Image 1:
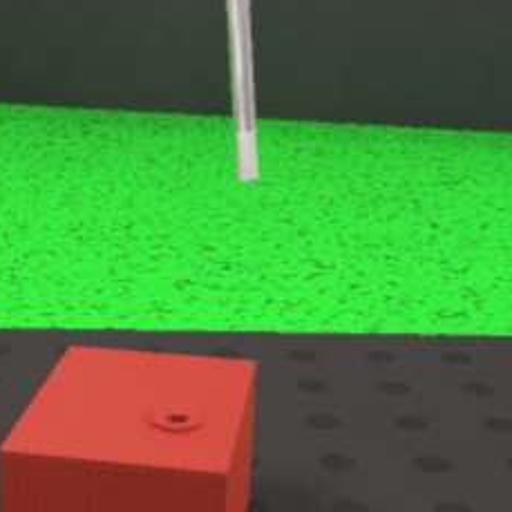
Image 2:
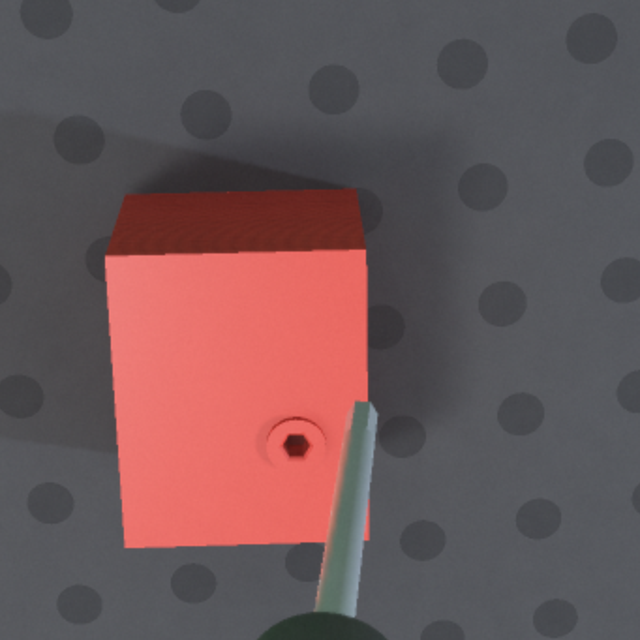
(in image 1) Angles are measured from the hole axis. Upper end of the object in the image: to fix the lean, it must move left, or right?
right

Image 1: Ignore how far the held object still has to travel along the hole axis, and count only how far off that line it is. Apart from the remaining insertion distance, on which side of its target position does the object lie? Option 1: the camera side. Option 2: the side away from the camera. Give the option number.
2

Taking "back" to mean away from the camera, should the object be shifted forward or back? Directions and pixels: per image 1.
forward

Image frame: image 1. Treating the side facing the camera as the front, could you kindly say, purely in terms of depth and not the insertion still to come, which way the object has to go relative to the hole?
Toward the front

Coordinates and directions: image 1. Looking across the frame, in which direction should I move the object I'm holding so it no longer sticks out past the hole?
To the left.

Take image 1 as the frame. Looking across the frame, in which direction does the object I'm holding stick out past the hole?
To the right.

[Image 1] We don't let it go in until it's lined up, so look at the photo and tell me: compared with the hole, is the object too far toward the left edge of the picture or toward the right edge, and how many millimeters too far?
Toward the right edge, 12 mm

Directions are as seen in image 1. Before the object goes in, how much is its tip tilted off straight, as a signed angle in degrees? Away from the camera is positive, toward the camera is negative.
-4°

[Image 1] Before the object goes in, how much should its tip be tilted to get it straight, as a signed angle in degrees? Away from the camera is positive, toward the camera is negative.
+4°
